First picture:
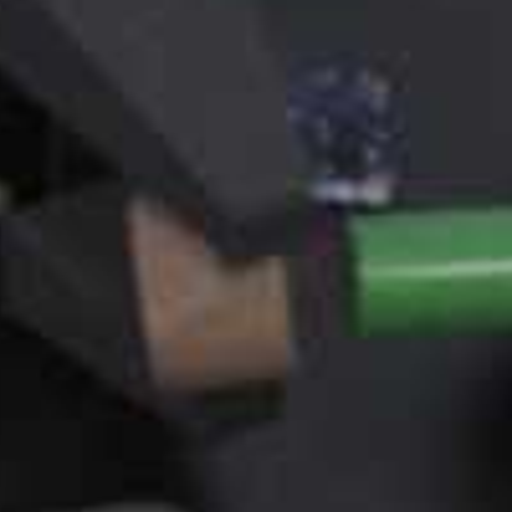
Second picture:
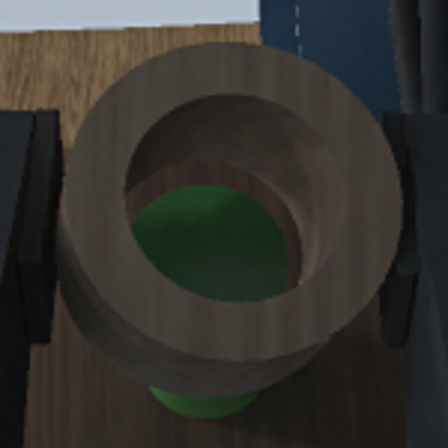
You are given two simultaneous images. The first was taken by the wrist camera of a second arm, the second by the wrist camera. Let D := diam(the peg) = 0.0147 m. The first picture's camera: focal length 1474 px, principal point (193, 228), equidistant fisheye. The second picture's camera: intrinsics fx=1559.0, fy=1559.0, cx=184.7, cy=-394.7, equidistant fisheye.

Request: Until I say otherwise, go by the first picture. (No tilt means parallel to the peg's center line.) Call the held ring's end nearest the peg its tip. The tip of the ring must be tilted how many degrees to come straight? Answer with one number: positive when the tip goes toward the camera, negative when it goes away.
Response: -6°

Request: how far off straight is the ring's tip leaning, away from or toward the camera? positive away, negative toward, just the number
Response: -6°

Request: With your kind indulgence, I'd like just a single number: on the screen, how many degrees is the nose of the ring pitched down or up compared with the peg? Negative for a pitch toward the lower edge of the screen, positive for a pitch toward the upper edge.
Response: +6°

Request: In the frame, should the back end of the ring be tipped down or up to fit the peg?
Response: up
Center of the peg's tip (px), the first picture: (347, 278)
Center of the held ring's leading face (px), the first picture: (277, 274)
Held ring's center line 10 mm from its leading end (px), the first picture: (196, 286)
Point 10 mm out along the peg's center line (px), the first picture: (266, 282)
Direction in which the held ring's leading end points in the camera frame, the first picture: [0.99, -0.15, 0.00]
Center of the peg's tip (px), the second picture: (204, 262)
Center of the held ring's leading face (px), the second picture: (205, 252)
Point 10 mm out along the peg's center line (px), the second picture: (203, 233)
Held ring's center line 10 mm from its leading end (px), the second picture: (223, 219)
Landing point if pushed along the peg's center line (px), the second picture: (205, 276)
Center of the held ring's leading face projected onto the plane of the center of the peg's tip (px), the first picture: (345, 271)

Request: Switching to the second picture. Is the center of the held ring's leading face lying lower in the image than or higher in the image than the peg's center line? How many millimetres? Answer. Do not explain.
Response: Lower, 1.3 mm

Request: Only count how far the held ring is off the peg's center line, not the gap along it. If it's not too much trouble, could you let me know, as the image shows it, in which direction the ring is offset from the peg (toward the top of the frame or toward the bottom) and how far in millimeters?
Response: Toward the bottom of the frame, 1.3 mm
